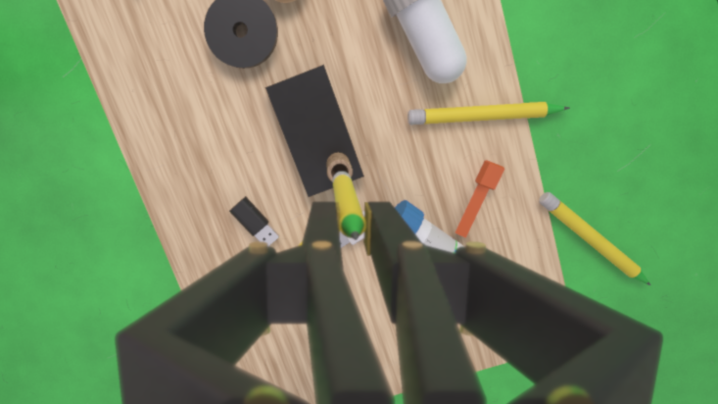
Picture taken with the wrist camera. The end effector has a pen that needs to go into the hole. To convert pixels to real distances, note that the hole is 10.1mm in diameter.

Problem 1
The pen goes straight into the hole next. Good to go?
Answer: Yes. It's lined up and straight, so slide it straight in.

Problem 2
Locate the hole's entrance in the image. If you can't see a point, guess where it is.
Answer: [339, 172]

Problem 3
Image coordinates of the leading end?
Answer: [341, 180]

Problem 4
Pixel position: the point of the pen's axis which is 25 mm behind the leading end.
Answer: [344, 189]

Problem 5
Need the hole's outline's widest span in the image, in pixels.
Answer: 18

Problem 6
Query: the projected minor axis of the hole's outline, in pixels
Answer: 17

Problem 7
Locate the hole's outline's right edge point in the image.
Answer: [348, 172]

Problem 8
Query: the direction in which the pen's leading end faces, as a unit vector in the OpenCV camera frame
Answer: [0.00, -0.24, 0.97]

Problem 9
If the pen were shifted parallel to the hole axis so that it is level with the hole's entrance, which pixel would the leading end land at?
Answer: [339, 171]
